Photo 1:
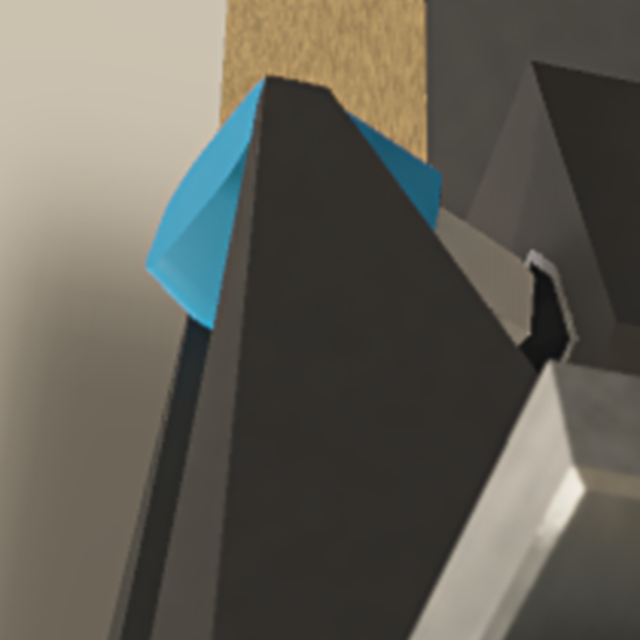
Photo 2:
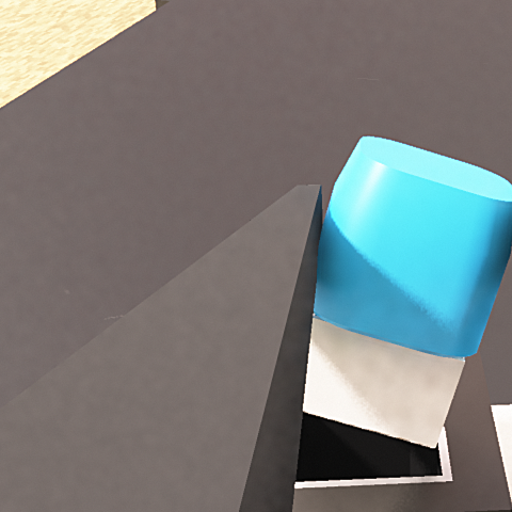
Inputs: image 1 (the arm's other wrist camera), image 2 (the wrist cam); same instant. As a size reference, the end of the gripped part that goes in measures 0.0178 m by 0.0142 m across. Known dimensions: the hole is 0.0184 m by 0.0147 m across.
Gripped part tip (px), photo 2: (360, 404)
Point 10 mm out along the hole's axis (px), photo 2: (358, 369)
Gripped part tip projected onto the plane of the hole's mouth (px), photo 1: (520, 354)
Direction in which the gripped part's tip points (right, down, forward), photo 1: [0.83, 0.54, 0.14]
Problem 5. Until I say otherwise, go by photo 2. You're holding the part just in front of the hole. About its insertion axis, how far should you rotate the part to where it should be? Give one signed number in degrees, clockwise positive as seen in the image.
-3.9°
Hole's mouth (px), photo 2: (360, 440)
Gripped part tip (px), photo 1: (475, 346)
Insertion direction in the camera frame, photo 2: [0.00, 0.90, 0.43]
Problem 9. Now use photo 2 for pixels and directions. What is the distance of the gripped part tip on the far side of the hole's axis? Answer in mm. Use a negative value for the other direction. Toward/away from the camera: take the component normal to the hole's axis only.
1.2
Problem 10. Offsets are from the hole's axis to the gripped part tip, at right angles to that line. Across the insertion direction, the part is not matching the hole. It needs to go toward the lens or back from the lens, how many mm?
Toward the lens, 1.2 mm.
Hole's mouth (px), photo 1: (521, 363)
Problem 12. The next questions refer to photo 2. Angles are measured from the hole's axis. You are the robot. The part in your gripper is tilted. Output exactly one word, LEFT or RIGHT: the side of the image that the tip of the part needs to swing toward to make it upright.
RIGHT
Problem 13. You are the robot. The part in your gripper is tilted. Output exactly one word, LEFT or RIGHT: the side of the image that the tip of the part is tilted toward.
LEFT
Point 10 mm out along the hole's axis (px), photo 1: (418, 344)
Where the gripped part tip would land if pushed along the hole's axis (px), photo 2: (361, 434)
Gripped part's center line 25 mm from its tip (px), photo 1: (252, 201)
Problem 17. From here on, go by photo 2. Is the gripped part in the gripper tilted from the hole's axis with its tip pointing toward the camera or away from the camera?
Toward
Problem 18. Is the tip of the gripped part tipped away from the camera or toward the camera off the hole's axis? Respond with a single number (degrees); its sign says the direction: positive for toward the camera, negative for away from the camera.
12.0
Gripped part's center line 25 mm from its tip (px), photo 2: (424, 207)
